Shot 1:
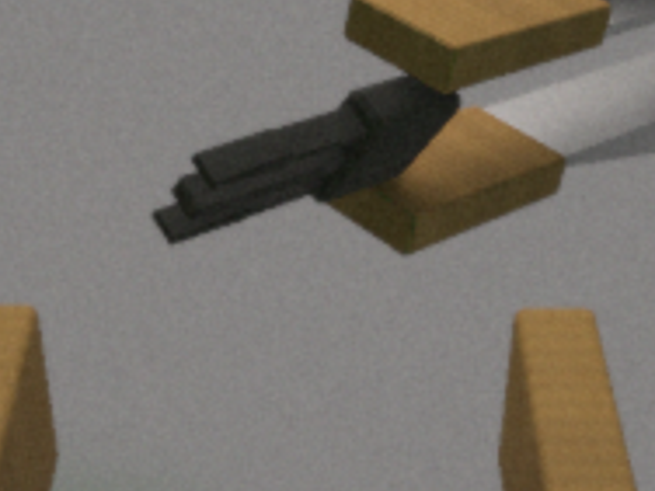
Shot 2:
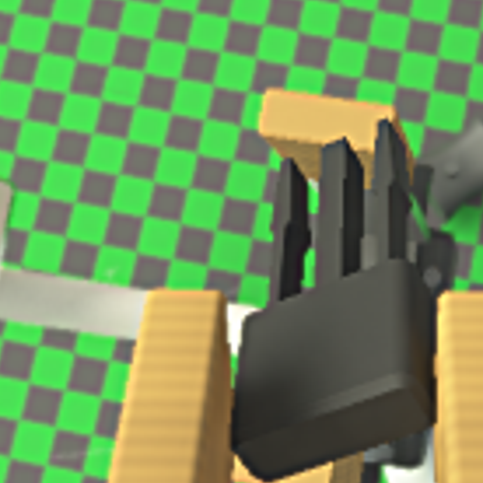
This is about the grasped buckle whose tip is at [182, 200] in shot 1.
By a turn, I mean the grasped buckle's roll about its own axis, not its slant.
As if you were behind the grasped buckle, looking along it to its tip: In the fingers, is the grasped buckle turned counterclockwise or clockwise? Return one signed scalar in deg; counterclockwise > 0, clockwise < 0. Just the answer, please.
+26
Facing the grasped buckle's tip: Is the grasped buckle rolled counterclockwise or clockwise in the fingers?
Clockwise
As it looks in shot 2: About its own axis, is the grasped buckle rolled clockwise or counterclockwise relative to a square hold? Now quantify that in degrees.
Counterclockwise, 26 degrees
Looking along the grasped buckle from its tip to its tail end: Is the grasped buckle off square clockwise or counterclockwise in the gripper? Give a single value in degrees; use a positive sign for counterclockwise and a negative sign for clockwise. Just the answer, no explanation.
-26
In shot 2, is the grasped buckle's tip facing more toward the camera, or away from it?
Away
